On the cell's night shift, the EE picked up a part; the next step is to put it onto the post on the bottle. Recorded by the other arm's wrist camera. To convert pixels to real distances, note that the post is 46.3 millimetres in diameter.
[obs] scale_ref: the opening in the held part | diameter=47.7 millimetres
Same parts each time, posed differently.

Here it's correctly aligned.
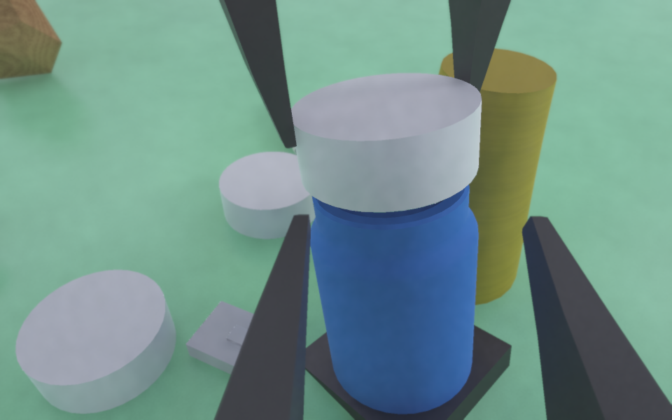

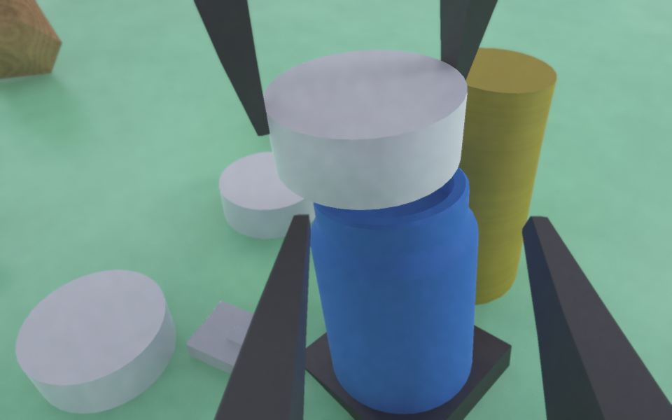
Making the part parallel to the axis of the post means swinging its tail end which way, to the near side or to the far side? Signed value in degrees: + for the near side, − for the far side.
-7
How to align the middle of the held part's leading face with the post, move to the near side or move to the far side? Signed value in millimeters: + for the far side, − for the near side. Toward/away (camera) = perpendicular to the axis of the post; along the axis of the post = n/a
3.9
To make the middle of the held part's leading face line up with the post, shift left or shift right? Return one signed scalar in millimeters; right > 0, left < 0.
5.6
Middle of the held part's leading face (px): [366, 152]
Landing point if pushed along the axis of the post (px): [369, 190]

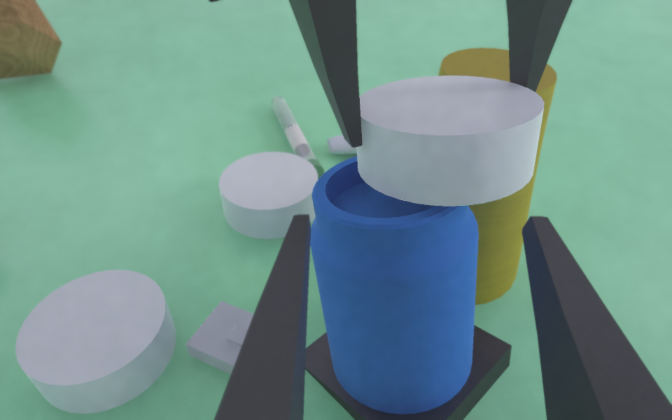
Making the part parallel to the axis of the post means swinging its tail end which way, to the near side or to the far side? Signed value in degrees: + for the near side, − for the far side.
1
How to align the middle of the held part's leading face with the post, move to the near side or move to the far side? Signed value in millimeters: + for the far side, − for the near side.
-6.3
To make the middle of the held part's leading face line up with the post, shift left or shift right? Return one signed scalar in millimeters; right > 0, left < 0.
-16.0
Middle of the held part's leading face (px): [442, 163]
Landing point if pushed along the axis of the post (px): [442, 170]

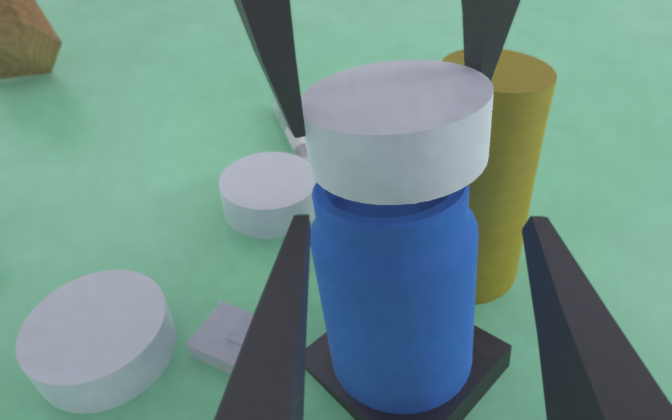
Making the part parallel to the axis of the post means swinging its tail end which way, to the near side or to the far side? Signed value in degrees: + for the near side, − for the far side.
-3
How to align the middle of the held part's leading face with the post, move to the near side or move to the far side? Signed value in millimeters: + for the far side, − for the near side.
-1.2
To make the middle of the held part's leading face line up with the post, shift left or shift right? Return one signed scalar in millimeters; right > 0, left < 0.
-2.8
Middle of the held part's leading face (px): [396, 155]
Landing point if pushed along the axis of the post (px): [397, 179]

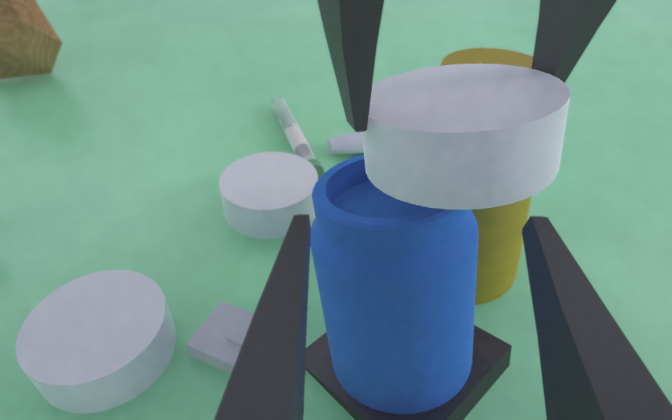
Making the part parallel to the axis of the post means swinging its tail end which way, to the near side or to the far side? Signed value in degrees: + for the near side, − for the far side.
0
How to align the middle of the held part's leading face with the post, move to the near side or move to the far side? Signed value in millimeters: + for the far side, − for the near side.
3.0
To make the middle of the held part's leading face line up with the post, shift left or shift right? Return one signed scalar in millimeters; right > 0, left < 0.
-19.5
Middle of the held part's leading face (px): [457, 160]
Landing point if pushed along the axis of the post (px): [456, 185]

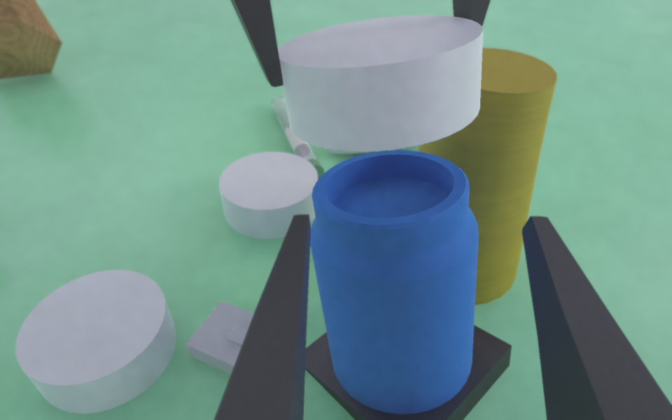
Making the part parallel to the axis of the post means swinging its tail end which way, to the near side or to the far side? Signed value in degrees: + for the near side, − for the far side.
0
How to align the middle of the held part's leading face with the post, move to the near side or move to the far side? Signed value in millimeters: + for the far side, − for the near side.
0.3
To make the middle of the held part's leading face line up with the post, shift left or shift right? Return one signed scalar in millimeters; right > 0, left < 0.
0.4
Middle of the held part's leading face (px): [382, 111]
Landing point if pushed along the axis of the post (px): [387, 183]

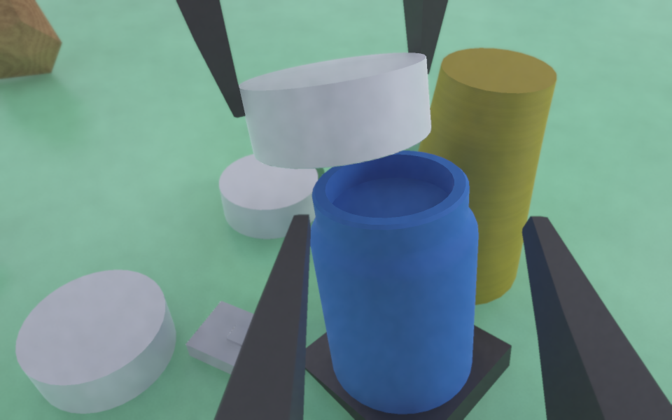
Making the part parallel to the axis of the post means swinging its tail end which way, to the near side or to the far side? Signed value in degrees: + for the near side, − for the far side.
8
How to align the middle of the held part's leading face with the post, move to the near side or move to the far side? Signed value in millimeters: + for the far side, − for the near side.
-2.6
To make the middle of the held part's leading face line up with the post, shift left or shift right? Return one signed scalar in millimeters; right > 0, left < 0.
12.4
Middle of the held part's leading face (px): [341, 138]
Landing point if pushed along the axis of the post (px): [346, 182]

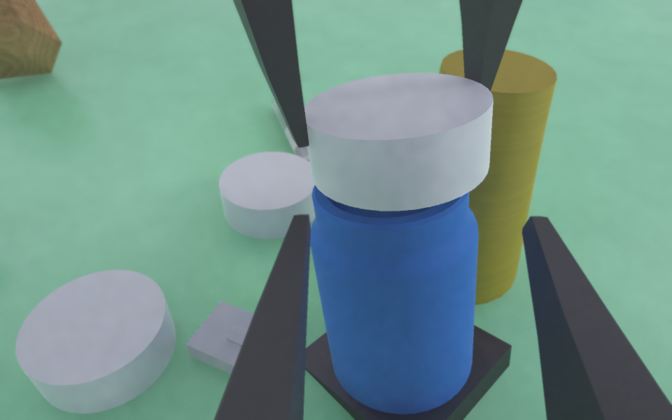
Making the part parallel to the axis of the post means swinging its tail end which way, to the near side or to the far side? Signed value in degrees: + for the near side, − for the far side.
0
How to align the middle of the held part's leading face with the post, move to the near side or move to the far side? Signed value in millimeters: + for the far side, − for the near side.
-1.2
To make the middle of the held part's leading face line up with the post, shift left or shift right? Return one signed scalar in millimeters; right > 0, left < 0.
-3.1
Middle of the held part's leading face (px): [397, 164]
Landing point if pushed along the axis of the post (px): [398, 179]
